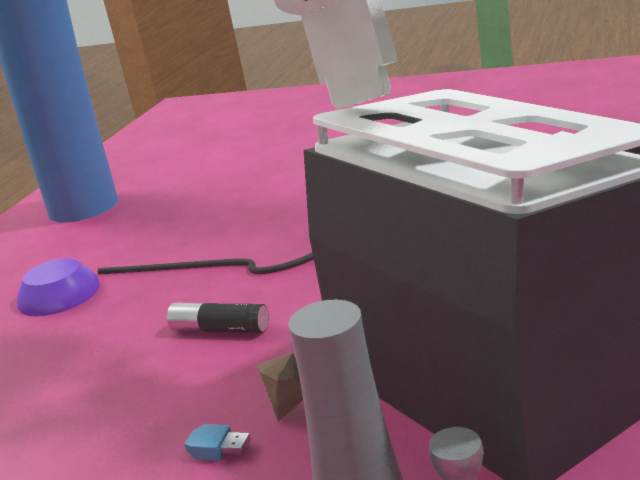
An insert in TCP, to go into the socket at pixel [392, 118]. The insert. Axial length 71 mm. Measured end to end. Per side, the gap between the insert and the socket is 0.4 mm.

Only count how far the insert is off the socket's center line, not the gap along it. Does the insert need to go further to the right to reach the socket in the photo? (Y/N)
Y

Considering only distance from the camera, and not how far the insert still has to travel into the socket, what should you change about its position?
Move it closer to the camera

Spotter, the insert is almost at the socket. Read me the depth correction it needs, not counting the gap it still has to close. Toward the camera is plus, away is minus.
+18.9 mm

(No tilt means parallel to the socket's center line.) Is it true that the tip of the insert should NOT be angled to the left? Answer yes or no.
no

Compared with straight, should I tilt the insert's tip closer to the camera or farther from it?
Farther from the camera.

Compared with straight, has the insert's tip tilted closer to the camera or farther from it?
Closer to the camera.

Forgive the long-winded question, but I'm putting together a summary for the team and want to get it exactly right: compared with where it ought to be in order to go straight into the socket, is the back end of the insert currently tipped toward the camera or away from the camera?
Away
